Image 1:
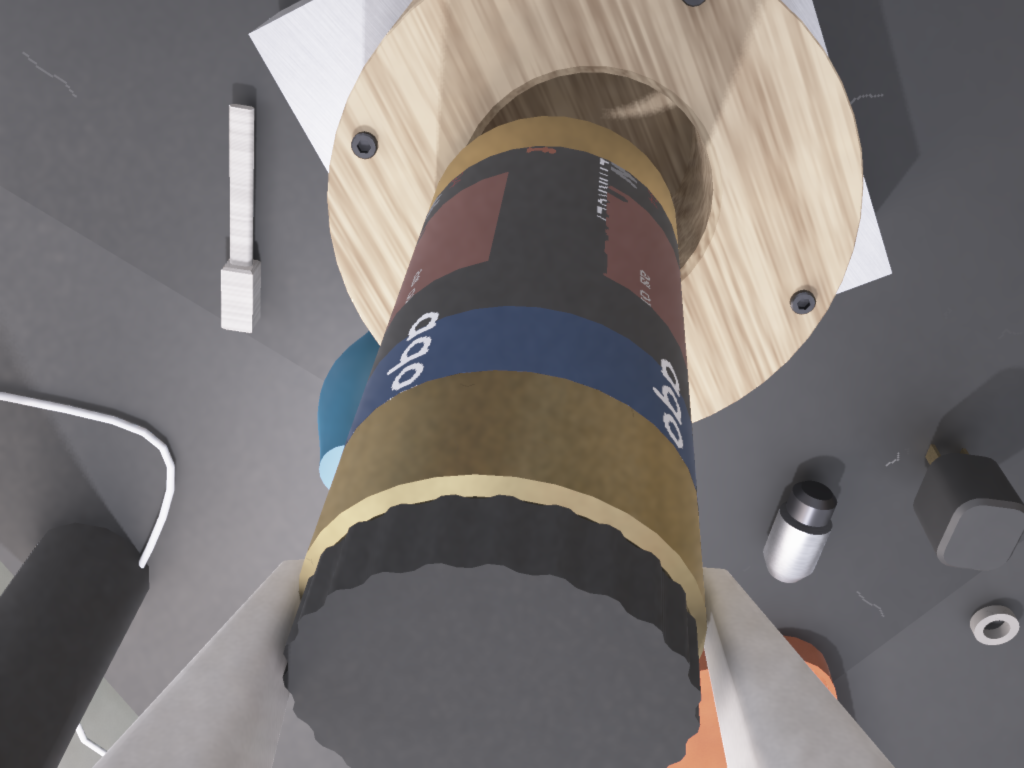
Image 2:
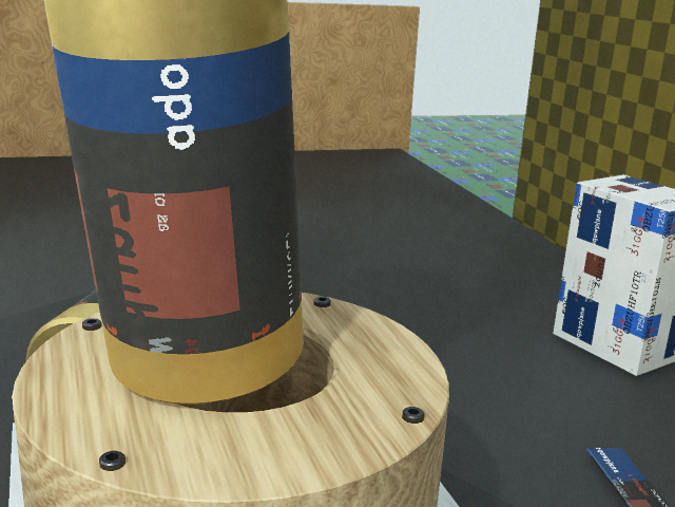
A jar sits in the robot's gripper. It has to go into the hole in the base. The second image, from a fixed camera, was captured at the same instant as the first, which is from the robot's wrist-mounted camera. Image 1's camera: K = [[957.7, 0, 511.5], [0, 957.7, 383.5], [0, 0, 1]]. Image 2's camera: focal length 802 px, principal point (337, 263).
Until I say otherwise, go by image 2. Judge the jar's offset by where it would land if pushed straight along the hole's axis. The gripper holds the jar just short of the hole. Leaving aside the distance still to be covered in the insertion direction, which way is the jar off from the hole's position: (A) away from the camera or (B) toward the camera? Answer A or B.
B
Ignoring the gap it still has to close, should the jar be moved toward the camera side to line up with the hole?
No
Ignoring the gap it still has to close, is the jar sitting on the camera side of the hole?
Yes
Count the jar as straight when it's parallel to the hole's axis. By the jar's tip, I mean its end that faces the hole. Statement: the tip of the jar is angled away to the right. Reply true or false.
true
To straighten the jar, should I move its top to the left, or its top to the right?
Top to the right
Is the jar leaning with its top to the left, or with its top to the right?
Top to the left
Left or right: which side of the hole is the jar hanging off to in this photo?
left
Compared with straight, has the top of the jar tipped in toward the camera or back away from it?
It has tipped 6 degrees in toward the camera.
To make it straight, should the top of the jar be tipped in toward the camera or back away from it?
It should be tipped 6 degrees back away from the camera.
